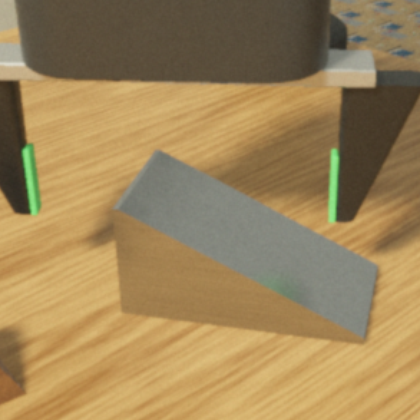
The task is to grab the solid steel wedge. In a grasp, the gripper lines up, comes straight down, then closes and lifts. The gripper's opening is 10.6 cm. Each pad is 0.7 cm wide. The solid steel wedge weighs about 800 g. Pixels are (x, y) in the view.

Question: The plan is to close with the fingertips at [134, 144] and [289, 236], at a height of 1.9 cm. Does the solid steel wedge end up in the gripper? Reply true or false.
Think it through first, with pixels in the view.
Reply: Way in: a finger hits the solid steel wedge at [284, 238].
Answer: false
